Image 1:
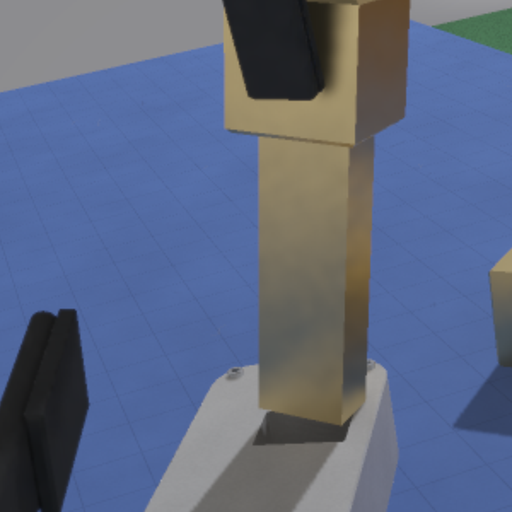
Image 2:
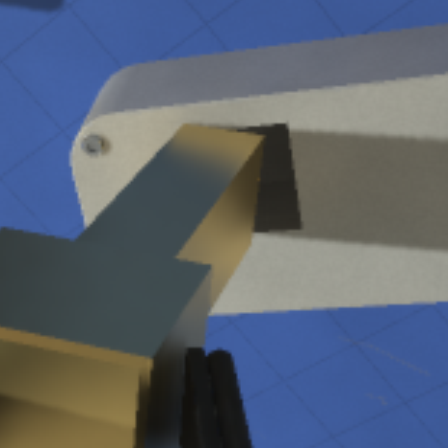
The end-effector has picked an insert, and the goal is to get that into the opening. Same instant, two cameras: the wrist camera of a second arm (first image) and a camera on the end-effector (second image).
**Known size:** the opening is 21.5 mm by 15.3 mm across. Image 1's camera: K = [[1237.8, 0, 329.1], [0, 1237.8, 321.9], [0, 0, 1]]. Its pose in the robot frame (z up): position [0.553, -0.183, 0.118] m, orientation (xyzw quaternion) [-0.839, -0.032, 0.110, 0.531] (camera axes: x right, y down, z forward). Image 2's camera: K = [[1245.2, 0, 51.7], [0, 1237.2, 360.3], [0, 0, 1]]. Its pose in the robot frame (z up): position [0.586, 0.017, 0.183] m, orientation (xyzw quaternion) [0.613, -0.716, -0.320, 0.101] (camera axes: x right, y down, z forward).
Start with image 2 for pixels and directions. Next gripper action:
Tilt the insert's rear end 8° to the right and 7° away from the viewer, pivoting on its tip. Twist it 13° anticlockwise, as seen from its rear end. Shift the insert 5.8 mm to the right and 1.1 mm toward the viewer. Then slide it straight in.
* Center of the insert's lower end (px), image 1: x=312, y=404
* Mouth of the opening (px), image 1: x=304, y=426
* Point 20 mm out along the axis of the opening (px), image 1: x=290, y=348
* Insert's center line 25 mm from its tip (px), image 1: x=314, y=303
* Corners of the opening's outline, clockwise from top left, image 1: x=266, y=411, x=355, y=407, x=344, y=441, x=251, y=445
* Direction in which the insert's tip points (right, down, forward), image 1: [-0.02, 0.93, 0.37]
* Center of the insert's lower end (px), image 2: x=218, y=184
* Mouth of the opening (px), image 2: x=252, y=181
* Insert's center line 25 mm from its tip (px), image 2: x=180, y=234
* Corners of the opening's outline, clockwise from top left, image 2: x=201, y=131, x=287, y=122, x=302, y=229, x=220, y=235
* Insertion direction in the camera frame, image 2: [0.25, -0.58, 0.78]
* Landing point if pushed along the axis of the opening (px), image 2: x=220, y=178
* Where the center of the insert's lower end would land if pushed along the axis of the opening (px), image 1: x=314, y=413
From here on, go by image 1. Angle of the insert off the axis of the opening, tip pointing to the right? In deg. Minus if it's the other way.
-10
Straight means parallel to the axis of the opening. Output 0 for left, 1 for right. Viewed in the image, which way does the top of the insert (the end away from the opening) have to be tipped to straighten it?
0
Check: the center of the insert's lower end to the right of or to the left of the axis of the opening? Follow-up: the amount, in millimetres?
2.7 mm right
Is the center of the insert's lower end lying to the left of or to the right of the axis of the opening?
Right
